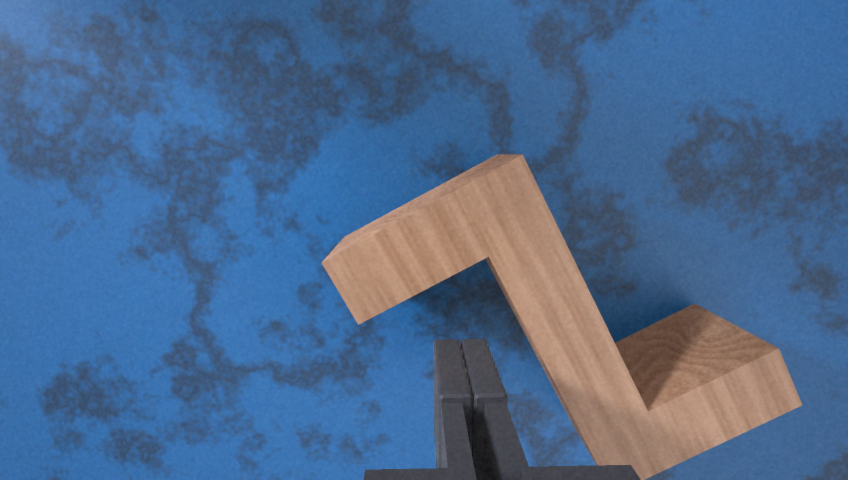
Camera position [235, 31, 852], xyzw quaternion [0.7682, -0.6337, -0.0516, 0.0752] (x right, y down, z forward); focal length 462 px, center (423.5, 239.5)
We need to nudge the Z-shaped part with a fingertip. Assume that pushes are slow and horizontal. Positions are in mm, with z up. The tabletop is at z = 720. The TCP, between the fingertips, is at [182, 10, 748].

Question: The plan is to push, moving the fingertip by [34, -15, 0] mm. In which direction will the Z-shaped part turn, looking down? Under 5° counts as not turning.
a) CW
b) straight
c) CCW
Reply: a
